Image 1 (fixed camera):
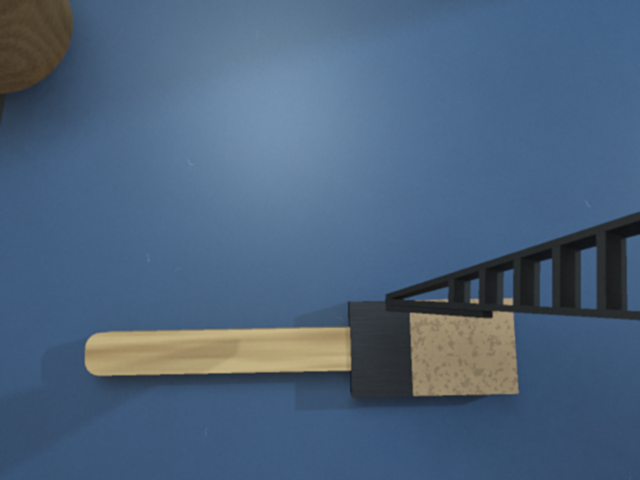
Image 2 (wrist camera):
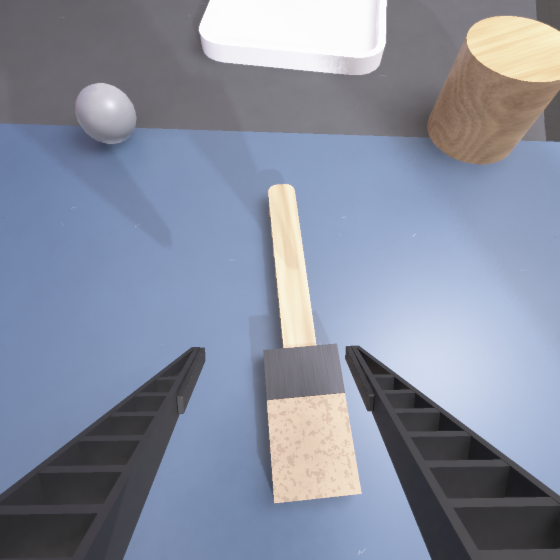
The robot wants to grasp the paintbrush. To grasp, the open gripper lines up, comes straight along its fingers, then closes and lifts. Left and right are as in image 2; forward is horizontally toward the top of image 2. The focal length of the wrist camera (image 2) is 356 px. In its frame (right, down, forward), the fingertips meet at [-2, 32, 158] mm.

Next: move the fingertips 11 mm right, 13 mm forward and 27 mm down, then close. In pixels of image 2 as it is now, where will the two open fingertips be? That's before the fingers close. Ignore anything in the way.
[237, 343] and [354, 341]

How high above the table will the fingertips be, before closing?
19 mm

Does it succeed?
No
